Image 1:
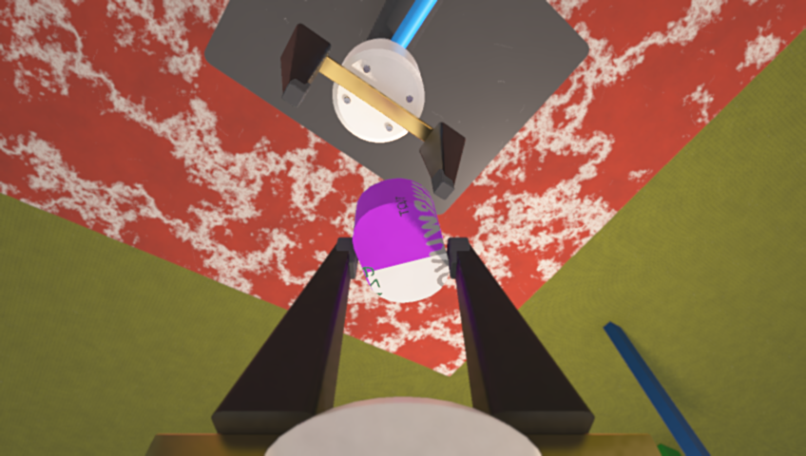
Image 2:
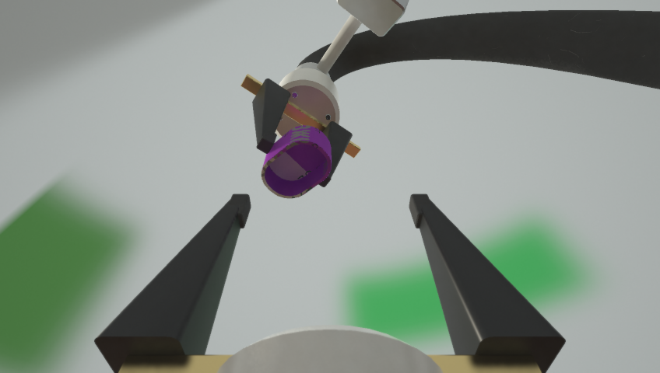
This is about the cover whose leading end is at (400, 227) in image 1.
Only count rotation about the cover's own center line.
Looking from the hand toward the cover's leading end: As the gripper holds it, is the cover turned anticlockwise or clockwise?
anticlockwise
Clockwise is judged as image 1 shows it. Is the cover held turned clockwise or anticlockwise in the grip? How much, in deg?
anticlockwise, 15 degrees
